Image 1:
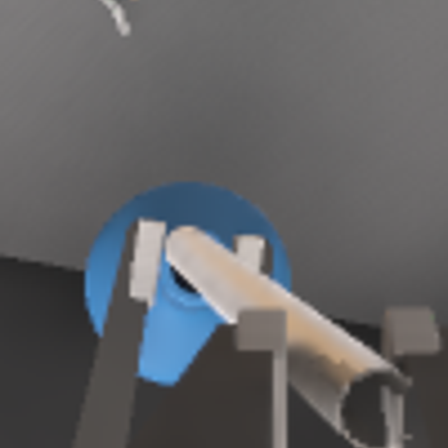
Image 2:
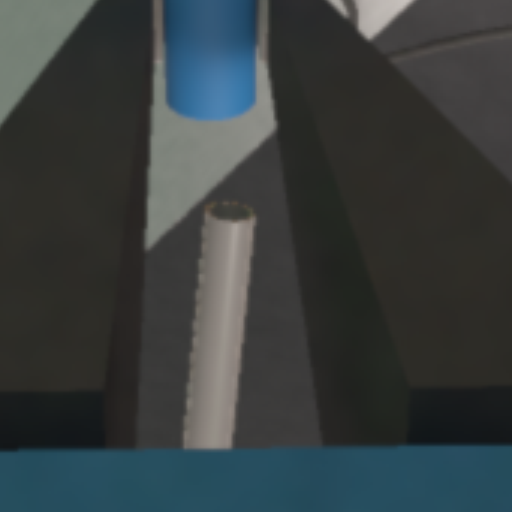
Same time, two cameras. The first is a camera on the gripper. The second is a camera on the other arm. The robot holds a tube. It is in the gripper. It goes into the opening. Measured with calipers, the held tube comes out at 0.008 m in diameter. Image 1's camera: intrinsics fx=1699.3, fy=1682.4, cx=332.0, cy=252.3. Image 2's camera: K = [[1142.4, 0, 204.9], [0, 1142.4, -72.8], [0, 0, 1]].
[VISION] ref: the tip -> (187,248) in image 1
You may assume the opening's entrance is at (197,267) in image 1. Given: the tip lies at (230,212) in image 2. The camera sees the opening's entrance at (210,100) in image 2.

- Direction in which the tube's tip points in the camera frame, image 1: [-0.20, -0.10, 0.97]
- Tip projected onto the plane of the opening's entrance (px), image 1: (183,257)

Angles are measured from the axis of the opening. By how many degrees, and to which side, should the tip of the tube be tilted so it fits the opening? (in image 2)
6° to the left

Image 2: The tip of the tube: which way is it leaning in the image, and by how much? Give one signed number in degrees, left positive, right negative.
-6°
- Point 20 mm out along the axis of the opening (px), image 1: (202,259)
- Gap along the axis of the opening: 0.0207 m

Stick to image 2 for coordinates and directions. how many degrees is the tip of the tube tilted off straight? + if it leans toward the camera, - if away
-10°
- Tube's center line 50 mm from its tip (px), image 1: (227,282)
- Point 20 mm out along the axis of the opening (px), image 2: (212,213)

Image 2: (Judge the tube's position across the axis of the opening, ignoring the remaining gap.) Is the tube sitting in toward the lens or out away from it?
out

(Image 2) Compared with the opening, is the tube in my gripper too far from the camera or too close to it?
It's too far from the camera.
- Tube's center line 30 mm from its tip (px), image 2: (213,384)
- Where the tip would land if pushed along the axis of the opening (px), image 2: (229,96)

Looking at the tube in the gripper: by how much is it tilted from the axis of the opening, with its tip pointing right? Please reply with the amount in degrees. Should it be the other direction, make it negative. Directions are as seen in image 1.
-5

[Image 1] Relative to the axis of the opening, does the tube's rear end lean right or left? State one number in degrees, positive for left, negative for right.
-5

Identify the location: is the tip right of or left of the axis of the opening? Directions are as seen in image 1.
Left

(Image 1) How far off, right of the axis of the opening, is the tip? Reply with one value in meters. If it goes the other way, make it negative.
-0.0027
